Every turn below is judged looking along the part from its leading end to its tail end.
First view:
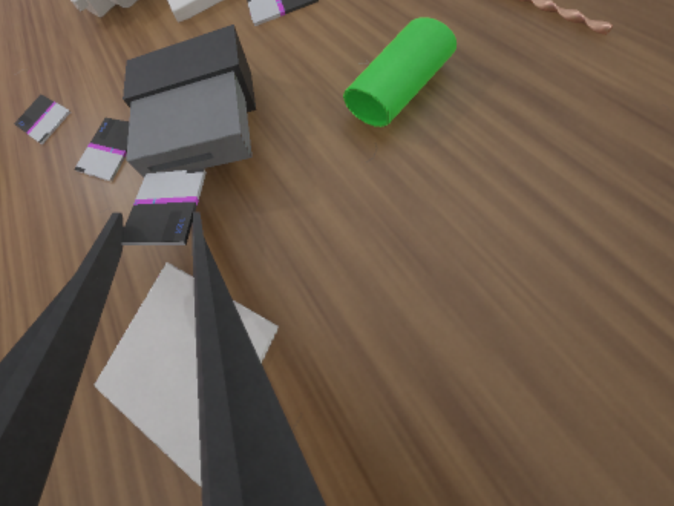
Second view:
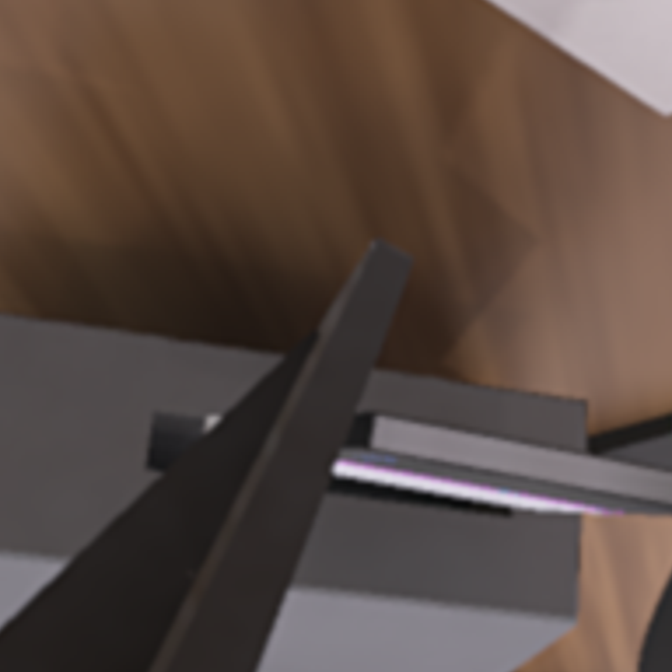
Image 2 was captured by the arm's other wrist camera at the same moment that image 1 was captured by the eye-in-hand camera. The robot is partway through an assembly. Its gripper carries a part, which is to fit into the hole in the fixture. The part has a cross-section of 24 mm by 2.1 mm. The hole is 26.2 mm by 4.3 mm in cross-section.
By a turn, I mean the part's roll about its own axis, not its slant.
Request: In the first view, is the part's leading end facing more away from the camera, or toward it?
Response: Away
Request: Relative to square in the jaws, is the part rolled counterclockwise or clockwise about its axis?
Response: Clockwise
